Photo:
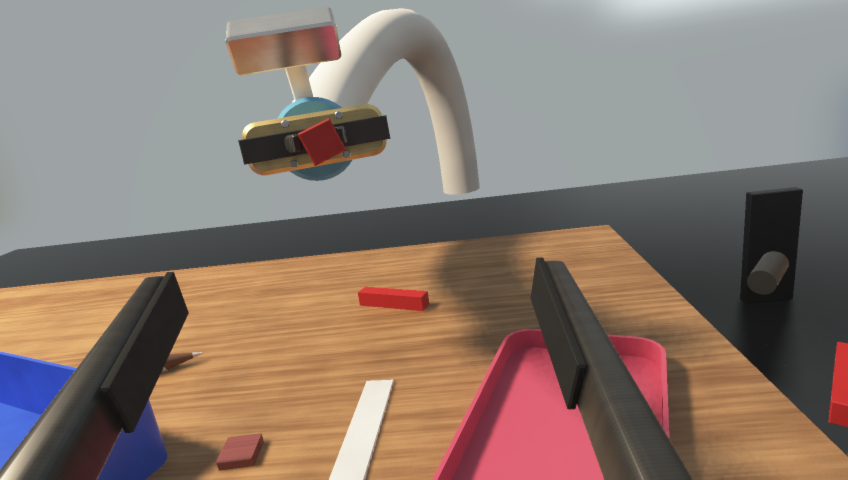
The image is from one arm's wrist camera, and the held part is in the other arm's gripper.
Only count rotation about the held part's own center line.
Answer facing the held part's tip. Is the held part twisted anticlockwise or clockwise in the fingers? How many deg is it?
Anticlockwise, 17 deg
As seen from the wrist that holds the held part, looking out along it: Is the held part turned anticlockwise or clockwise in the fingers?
Clockwise
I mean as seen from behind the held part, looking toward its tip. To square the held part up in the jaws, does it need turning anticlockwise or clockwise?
Anticlockwise
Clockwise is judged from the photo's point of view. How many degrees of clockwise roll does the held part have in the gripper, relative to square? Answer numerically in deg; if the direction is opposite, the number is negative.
-17
